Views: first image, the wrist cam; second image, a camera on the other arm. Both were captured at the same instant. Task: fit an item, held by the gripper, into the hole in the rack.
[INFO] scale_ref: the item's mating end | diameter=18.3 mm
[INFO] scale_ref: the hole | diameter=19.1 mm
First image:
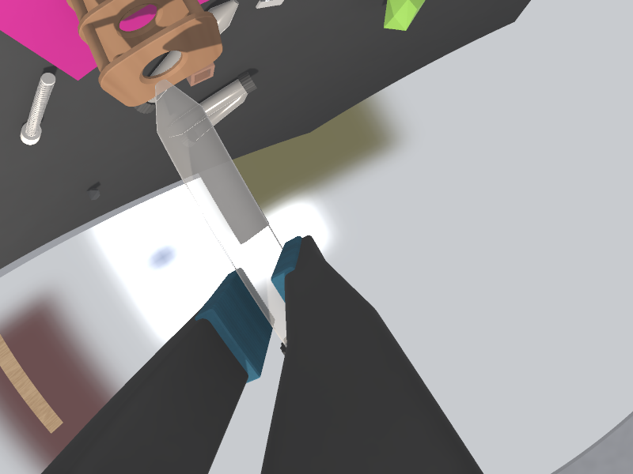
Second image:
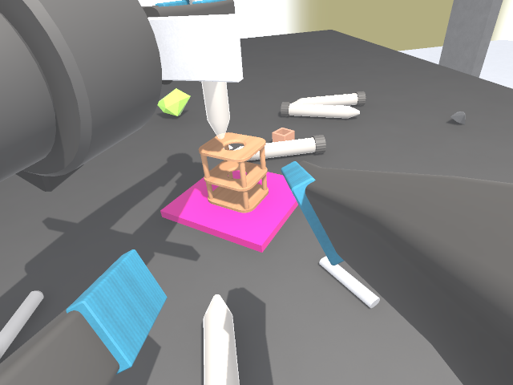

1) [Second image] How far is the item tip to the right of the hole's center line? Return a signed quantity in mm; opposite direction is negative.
-9.9

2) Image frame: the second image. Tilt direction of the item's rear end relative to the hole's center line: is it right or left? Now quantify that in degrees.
0.8° right

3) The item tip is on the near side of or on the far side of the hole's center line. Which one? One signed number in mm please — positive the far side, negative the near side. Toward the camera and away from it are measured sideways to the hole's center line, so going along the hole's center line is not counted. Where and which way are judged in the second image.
-17.1

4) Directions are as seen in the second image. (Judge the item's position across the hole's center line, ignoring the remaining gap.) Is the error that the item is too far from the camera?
No
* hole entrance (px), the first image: (163,67)
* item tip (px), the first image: (160,83)
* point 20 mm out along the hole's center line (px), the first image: (183,104)
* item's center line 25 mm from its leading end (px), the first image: (190,139)
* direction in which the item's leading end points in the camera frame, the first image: [-0.48, -0.85, -0.18]
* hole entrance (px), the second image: (233,144)
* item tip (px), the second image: (221,137)
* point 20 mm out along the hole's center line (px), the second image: (231,123)
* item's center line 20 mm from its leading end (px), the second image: (218,114)
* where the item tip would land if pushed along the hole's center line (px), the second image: (223,154)
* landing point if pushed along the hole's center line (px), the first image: (145,52)
